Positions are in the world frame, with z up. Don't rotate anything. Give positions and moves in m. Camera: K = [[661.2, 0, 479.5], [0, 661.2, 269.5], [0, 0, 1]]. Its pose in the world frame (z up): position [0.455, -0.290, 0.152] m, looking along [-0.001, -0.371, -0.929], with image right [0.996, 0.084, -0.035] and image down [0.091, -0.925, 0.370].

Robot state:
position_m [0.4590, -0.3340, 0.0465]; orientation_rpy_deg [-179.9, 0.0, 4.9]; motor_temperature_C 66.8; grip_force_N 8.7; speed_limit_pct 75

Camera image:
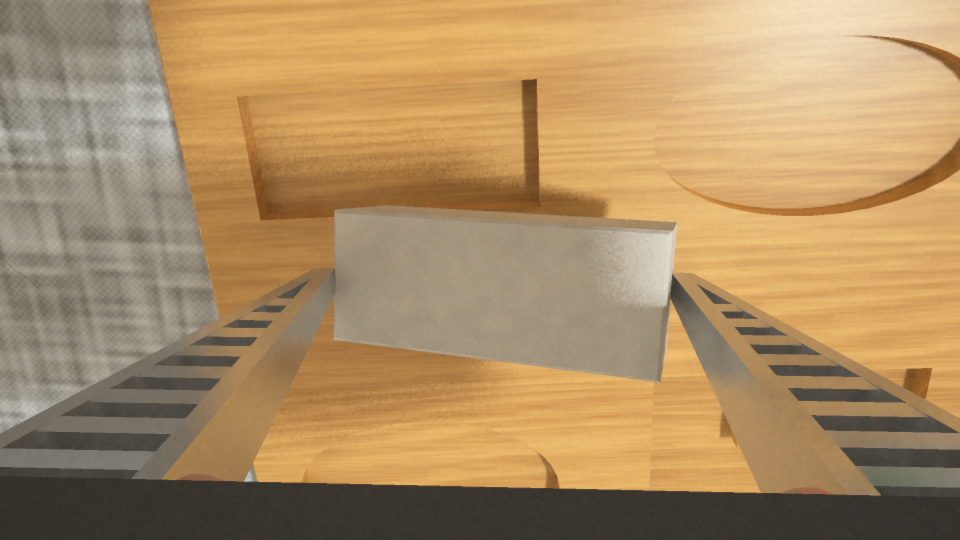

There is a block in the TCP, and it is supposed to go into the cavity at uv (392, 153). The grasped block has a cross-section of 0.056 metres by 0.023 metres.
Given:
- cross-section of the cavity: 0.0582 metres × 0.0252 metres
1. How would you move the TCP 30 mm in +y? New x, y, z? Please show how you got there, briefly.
Now at [0.4590, -0.3340, 0.0465]
Move by [0.0000, 0.0300, 0.0000]
x: 0.4590 + 0.0000 = 0.4590
y: -0.3340 + 0.0300 = -0.3040
z: 0.0465 + 0.0000 = 0.0465
Final answer: [0.4590, -0.3040, 0.0465]
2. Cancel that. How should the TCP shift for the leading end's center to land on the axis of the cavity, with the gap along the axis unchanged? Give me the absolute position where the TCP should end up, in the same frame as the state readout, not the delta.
[0.4316, -0.3158, 0.0465]
